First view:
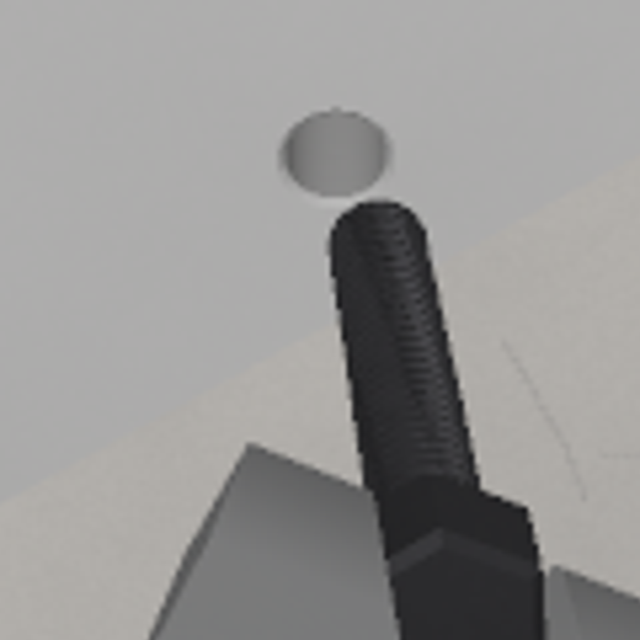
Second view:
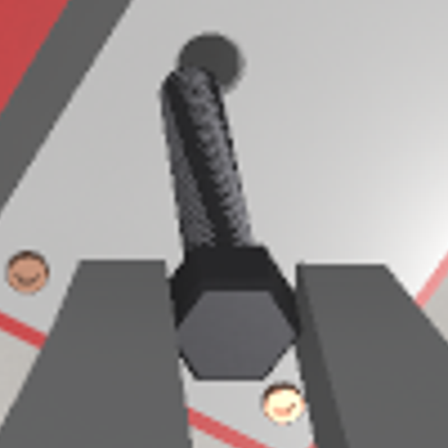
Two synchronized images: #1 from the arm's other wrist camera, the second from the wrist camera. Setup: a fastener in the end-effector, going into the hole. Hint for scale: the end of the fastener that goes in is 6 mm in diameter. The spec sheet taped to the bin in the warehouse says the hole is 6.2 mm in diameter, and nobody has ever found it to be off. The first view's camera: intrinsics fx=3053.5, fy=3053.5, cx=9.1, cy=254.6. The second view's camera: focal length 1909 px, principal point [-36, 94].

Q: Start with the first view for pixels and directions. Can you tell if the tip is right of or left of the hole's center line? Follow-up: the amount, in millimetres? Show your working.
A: Tip at [376, 241], hole at [336, 160]
Gap along the axis ≈ 7.2 mm
Pushed straight in, it lands at [374, 174]
Its miss has a component of 38.2 px right
Scale that way ≈ 16.49 px/mm
Offset = 38.2 / 16.49 = 2.3 mm
So: 2.3 mm right
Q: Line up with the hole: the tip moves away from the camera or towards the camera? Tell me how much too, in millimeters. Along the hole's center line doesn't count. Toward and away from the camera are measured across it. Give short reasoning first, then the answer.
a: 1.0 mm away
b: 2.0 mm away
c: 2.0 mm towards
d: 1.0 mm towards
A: The first view: tip at [376, 241], hole at [336, 160]
The second view: tip at [190, 92], hole at [209, 65]
Let g be the gap along the axis, d the offset away from the first view's camera, and s the offset to the right in the first view
s ≈ 2.3 mm
In the first view it looks 4.8 mm out along the axis: 0.55 g + 0.84 d - 0.01 s = 4.8
In the second view it looks 1.9 mm out along the axis: 0.35 g - 0.92 d + 0.14 s = 1.9
Solving: g = 7.2 mm, d = 1.0 mm
So: d
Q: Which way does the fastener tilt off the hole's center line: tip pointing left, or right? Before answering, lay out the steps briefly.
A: Tip at [376, 241]
30 mm back along its center line: [428, 519]
If it were straight, that would be at [387, 574]
The difference has a component of 41.5 px right
At about 19.83 px/mm, that's 41.5 / 19.83 = 2.1 mm
Its tail end leans asin(2.1 / 30) = 4° that way, so its tip points left
So: Left
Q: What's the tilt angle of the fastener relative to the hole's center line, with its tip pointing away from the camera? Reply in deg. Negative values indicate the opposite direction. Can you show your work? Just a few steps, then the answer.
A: If it were straight, the fastener would be seen about 35° from end-on
It's seen about 28° from end-on
Its tail end leans 35 - 28 = 7° towards the camera, so its tip points away from the camera
So: 7
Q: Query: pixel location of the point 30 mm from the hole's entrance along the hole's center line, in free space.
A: [340, 469]
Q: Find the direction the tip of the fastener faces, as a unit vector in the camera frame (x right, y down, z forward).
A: [0.02, -0.47, 0.88]
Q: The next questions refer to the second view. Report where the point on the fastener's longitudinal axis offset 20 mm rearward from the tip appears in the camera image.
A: [210, 202]
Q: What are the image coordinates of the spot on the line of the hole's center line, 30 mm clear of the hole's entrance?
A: [248, 186]
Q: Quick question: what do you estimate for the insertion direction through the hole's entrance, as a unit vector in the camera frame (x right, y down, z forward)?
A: [0.01, -0.35, 0.94]
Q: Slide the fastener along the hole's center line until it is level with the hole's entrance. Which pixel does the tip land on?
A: [182, 66]
